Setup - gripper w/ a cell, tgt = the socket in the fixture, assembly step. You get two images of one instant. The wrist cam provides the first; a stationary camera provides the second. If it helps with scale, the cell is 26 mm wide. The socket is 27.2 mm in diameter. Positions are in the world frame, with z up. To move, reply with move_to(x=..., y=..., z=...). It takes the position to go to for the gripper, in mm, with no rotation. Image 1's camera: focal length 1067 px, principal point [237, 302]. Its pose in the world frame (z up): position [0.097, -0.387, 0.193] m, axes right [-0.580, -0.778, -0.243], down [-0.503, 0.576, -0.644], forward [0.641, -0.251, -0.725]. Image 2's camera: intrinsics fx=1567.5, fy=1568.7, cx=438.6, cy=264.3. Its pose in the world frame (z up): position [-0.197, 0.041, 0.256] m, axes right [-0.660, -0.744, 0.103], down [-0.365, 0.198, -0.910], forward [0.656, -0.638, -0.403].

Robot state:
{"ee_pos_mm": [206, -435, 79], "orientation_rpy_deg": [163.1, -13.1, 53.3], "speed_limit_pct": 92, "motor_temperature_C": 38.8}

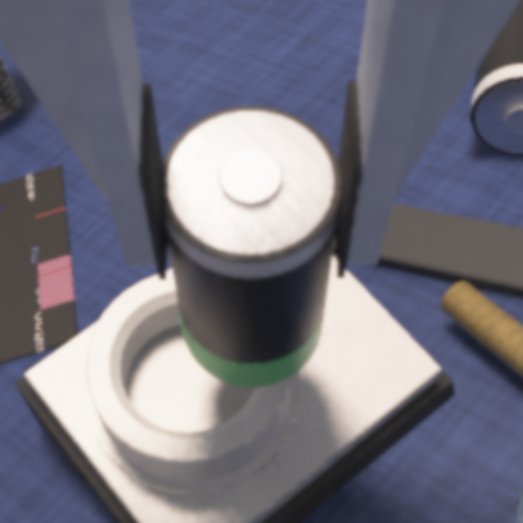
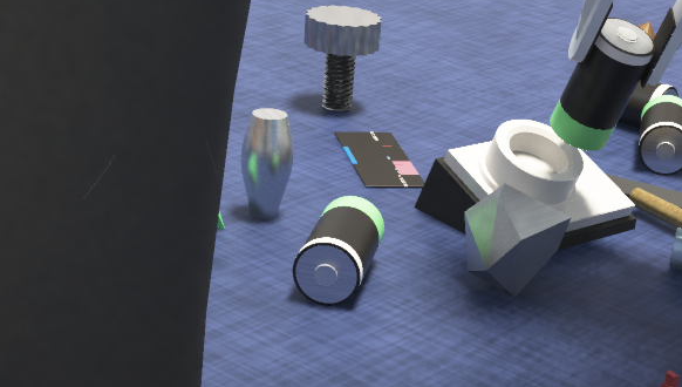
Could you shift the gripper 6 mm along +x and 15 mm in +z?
move_to(x=212, y=-435, z=94)
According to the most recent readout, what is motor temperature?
38.8 C
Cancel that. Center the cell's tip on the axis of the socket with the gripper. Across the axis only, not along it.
move_to(x=211, y=-424, z=81)
